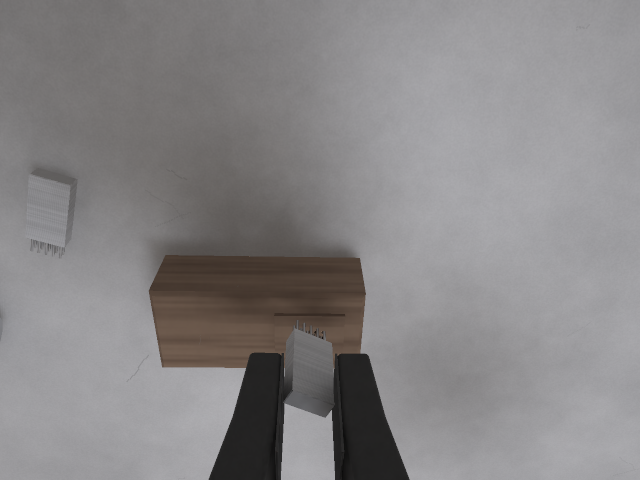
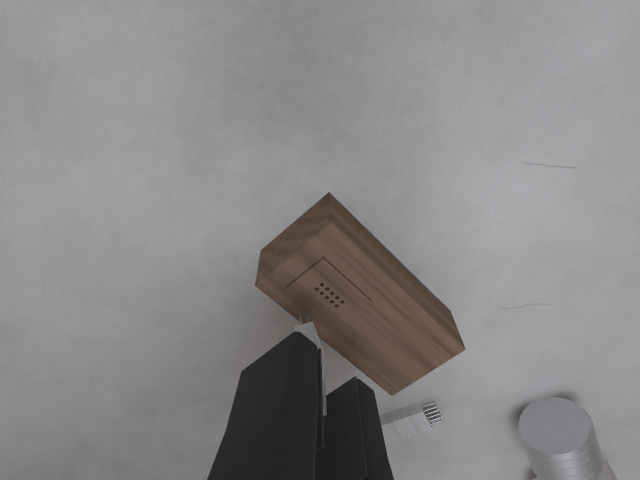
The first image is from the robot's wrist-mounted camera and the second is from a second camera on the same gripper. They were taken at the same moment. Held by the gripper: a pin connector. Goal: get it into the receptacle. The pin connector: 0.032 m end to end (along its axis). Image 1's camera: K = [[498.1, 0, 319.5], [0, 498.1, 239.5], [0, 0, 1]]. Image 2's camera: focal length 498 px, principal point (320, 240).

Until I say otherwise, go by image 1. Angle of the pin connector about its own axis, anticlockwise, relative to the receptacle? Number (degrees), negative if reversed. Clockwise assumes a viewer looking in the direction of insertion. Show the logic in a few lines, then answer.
Across its tip, its midline runs from (294, 323) to (323, 334)
Matched to the receptacle, that would run from (292, 329) to (325, 329)
So it's rolled about 27° clockwise
=> -27
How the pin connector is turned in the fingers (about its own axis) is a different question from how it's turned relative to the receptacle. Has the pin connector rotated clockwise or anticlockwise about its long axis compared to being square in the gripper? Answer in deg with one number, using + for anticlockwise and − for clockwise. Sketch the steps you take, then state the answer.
Across its tip, its midline runs from (294, 323) to (323, 334)
Square in the fingers, that would run from (292, 329) to (325, 329)
So it's rolled about 27° clockwise
=> -27
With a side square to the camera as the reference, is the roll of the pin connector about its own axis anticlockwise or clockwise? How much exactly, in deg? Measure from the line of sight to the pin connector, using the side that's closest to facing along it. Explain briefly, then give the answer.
Across its tip, its midline runs from (294, 323) to (323, 334)
Square to the camera, that would run from (292, 329) to (325, 329)
So it's rolled about 28° clockwise
=> Clockwise, 28°
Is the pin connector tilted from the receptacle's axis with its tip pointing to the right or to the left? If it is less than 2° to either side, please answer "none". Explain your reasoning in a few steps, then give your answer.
Tip at (309, 329)
30 mm back along its center line: (309, 397)
If it were straight, that would be at (309, 397)
The difference has a component of 0.0 px to the left
At about 3.49 px/mm, that's 0.0 / 3.49 = 0.0 mm
Its rear end leans asin(0.0 / 30) = 0° that way
=> none
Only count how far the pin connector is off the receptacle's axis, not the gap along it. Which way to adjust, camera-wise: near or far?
Far.
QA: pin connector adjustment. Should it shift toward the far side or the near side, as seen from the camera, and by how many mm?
Far side, 9.7 mm
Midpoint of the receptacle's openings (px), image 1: (309, 335)
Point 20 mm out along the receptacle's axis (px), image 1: (309, 375)
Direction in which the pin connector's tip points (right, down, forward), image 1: [-0.02, -0.50, 0.87]
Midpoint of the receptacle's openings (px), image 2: (329, 295)
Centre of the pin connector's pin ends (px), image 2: (309, 326)
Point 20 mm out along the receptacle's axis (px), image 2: (331, 334)
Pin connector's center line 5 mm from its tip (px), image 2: (309, 336)
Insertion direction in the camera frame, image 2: [-0.02, -0.50, 0.86]
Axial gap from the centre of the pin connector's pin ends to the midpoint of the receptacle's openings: 8.1 mm
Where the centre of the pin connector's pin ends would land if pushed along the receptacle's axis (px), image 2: (309, 311)
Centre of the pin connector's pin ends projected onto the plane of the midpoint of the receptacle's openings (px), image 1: (309, 314)
